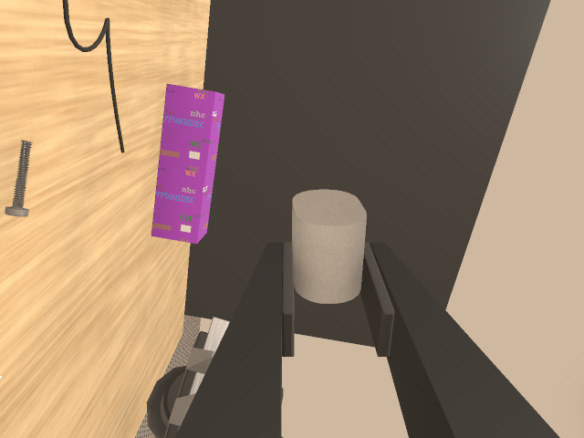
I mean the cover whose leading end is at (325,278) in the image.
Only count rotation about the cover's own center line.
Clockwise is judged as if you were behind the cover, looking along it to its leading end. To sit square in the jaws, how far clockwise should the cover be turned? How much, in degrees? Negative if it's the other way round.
4
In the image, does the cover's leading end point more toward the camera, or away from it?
Away
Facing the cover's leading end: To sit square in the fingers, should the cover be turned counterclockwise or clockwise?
Counterclockwise
